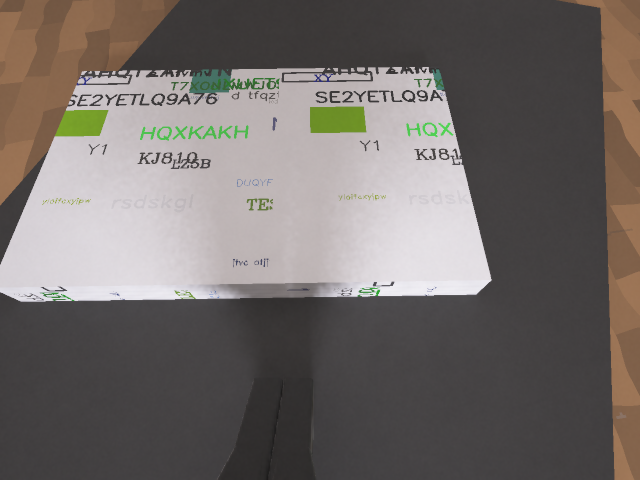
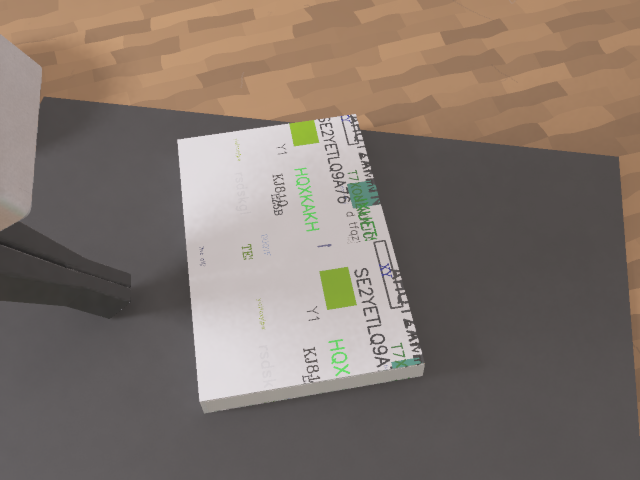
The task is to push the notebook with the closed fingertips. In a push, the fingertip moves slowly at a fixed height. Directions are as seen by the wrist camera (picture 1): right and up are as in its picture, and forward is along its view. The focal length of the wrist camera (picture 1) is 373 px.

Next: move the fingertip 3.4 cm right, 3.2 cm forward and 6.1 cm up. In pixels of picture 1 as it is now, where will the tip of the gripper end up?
(390, 192)

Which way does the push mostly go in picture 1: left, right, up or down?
up

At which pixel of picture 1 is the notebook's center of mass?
(255, 169)

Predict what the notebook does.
It slides, and turns counterclockwise by about 25° (seen from above).
